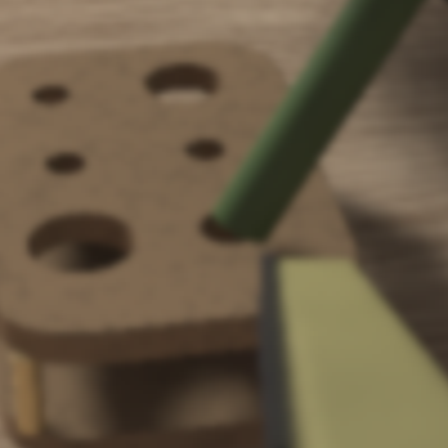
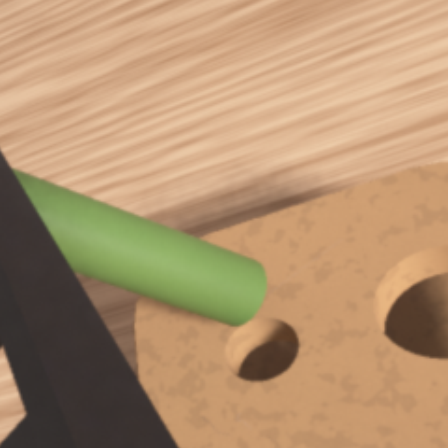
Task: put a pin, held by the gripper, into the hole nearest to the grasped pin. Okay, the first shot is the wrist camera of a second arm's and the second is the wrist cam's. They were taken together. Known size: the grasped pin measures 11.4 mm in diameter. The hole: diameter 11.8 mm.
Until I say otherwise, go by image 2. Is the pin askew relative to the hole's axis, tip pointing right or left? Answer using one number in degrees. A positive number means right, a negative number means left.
32
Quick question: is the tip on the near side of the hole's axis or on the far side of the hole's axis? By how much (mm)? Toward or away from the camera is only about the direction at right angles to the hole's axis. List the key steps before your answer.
Image 2: tip at [242, 292], hole at [261, 349]
Image 1: tip at [239, 225], hole at [231, 226]
Let g be the gap along the axis, d the offset away from image 2's camera, and s the offset to the right in image 2
s ≈ 1.8 mm
In image 2 it looks 9.2 mm out along the axis: 0.59 g + 0.8 d - 0.01 s = 9.2
In image 1 it looks 0.2 mm out along the axis: 0.83 g - 0.5 d - 0.23 s = 0.2
Solving: g = 5.3 mm, d = 7.6 mm
So: 7.6 mm to the far side
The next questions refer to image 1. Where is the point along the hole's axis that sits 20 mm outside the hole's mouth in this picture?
[230, 132]
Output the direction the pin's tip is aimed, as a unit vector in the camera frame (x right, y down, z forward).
[-0.51, 0.79, 0.34]
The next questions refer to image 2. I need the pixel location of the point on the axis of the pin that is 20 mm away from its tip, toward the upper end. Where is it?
[138, 255]
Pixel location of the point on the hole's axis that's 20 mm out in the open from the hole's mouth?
[218, 275]
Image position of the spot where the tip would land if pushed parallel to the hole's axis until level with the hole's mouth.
[252, 310]
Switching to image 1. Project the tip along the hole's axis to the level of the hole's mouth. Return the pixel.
[239, 249]
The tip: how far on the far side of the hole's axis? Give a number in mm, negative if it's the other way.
-7.6
